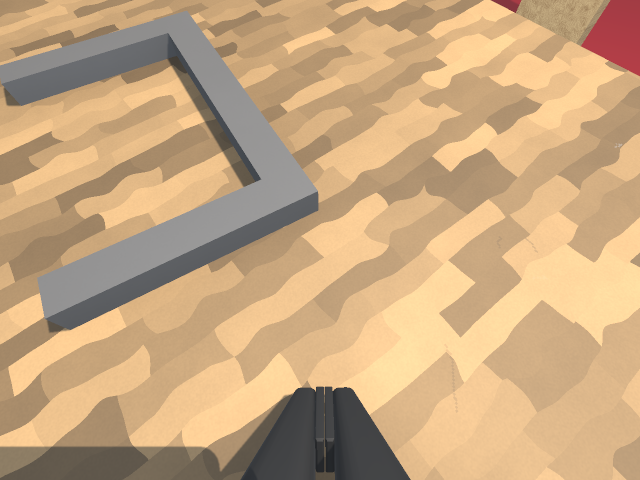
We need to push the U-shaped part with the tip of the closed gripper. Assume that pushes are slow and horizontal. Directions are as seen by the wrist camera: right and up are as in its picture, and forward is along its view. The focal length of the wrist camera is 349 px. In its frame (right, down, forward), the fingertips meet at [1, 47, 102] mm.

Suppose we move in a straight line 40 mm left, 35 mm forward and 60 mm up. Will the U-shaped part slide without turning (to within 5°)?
Yes
